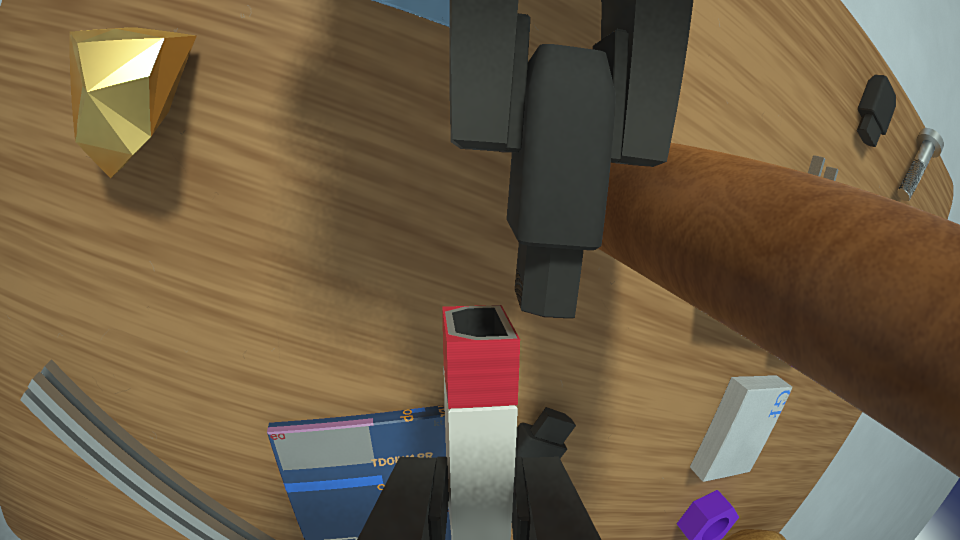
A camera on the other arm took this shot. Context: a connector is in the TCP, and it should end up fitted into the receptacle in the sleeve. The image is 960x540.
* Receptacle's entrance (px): (477, 321)
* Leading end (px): (541, 301)
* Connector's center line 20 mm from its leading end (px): (554, 170)
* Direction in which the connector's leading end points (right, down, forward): [-0.07, 0.96, 0.26]
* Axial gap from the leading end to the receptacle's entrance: 5.4 mm
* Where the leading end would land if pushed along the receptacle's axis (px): (539, 334)
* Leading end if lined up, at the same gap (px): (477, 290)

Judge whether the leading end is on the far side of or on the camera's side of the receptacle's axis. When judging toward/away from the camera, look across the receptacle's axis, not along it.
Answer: Camera's side

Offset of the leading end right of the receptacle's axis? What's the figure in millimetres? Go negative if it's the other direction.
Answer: 10.2

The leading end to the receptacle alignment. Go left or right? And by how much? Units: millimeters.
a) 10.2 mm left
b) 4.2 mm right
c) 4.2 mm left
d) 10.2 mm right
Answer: a

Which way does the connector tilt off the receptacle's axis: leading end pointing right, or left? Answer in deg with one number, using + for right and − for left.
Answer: -4

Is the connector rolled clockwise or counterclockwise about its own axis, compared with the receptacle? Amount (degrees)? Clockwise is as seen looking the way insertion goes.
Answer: 5 degrees clockwise

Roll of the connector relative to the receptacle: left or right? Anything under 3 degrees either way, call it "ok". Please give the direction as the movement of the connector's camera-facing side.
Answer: Left
